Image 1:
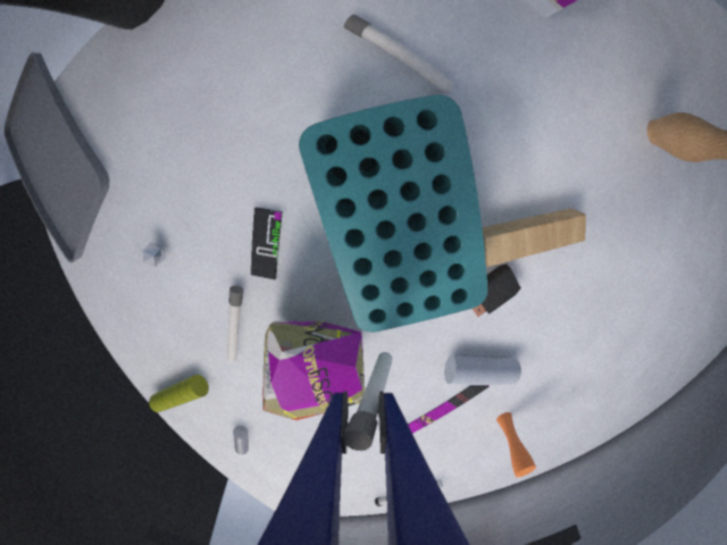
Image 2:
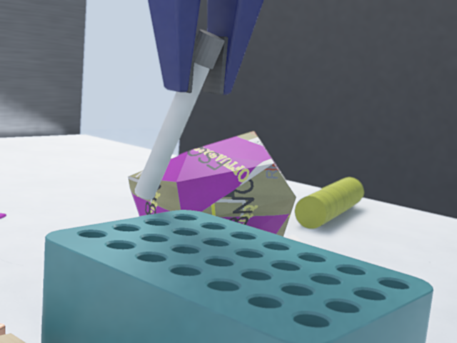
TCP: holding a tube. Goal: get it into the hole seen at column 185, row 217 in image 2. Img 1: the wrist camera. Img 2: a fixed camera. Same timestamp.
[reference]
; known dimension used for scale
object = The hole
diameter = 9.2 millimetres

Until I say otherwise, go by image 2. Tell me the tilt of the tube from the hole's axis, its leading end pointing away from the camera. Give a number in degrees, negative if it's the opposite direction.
9
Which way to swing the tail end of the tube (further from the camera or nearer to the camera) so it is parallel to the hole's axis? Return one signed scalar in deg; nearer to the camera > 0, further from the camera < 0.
-9
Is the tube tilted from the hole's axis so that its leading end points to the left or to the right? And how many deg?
left, 18°
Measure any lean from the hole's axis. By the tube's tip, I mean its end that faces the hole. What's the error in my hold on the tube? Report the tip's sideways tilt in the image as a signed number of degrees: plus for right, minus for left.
-18°
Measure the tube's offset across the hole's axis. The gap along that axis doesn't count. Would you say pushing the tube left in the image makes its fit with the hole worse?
Yes
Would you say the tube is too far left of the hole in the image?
Yes
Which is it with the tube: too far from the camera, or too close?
Too far from the camera, 21 mm.
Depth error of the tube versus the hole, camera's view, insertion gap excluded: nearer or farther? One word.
farther
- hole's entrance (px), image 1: (377, 316)
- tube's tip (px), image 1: (385, 357)
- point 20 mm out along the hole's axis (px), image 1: (379, 340)
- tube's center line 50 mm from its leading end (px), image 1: (369, 406)
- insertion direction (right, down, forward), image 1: [0.00, -0.42, 0.91]
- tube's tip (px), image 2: (143, 195)
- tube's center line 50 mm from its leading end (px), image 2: (189, 87)
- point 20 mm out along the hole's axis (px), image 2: (189, 167)
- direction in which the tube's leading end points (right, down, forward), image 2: [-0.40, 0.87, 0.28]
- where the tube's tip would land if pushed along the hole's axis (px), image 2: (143, 202)
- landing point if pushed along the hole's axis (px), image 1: (385, 354)
